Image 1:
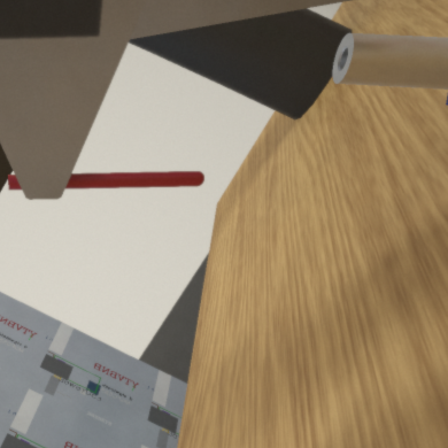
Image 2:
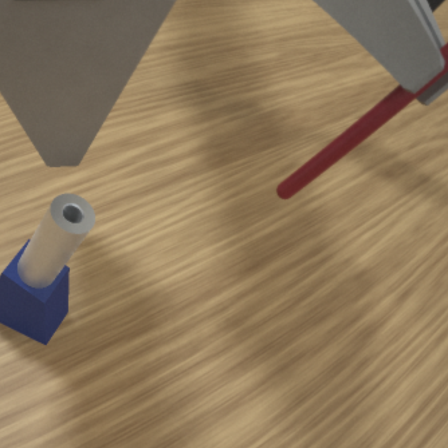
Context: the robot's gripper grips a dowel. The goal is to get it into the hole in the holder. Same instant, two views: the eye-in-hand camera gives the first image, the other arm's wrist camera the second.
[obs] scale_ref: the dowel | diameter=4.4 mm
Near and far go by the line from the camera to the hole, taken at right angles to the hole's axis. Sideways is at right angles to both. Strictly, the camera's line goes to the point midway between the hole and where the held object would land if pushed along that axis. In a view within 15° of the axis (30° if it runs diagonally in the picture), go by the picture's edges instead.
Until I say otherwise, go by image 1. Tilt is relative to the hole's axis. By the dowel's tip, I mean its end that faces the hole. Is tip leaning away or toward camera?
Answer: away
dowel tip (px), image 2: (279, 195)
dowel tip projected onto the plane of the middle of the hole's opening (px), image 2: (197, 266)
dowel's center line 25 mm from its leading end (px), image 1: (119, 180)
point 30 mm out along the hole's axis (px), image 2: (116, 145)
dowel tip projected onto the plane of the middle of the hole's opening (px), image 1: (340, 187)
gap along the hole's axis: 38.8 mm
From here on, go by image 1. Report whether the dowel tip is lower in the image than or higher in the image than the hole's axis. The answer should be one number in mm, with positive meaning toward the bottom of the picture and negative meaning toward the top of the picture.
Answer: 34.8
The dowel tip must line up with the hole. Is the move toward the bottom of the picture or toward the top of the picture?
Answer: up
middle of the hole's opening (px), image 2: (73, 213)
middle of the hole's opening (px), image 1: (342, 58)
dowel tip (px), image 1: (204, 178)
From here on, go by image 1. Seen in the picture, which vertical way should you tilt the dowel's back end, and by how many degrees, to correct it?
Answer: Up, 4°
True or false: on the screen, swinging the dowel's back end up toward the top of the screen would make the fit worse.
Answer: False
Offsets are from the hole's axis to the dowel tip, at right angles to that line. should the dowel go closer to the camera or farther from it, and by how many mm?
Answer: farther from the camera, 21.8 mm
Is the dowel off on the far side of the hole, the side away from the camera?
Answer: No
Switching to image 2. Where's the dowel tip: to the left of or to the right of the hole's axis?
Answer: right
